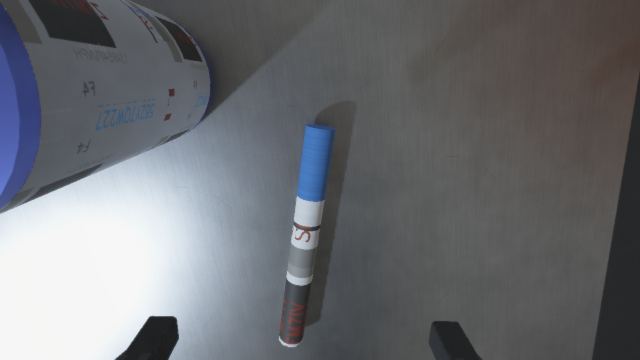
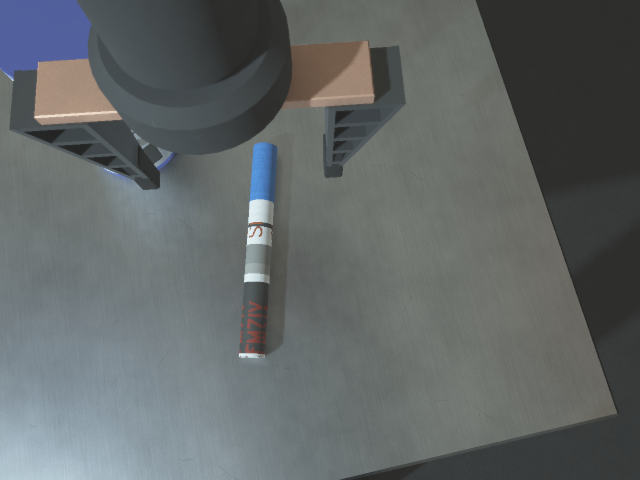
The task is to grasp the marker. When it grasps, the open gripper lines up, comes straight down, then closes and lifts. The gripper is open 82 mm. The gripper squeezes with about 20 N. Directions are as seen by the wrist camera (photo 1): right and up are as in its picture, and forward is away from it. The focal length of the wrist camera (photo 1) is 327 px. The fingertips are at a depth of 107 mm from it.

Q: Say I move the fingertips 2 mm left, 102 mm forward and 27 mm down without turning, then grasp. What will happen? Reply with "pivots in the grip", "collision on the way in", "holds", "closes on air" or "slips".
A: holds
